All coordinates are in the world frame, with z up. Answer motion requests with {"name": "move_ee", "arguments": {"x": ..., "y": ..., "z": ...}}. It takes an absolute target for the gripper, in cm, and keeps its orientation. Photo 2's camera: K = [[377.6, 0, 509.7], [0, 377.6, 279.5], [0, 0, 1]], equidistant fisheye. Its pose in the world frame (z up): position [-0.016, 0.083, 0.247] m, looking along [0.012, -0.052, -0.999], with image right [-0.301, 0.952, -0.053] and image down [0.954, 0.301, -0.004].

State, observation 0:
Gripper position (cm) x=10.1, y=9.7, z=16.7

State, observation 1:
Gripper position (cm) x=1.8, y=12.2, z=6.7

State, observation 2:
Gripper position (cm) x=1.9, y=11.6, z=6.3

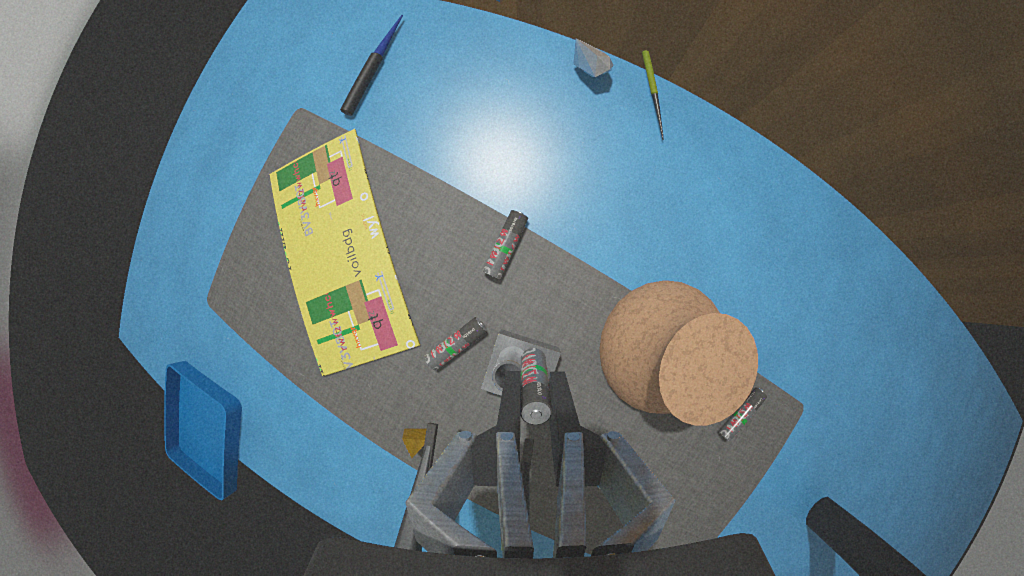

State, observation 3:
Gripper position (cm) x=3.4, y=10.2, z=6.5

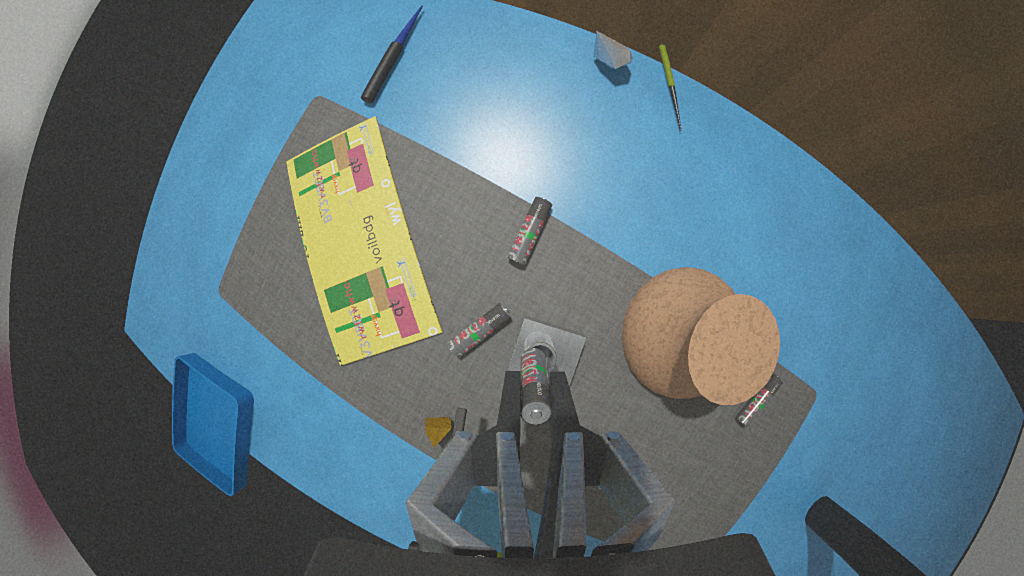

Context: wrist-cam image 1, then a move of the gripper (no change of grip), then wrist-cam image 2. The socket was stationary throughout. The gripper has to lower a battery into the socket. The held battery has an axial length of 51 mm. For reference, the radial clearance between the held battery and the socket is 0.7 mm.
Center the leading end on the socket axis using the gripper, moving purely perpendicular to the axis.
{"name": "move_ee", "arguments": {"x": 3.3, "y": 10.6, "z": 6.5}}
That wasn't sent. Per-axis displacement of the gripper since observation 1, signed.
x=1.6, y=-2.0, z=-0.2
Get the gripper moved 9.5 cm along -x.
{"name": "move_ee", "arguments": {"x": -6.1, "y": 10.2, "z": 6.5}}
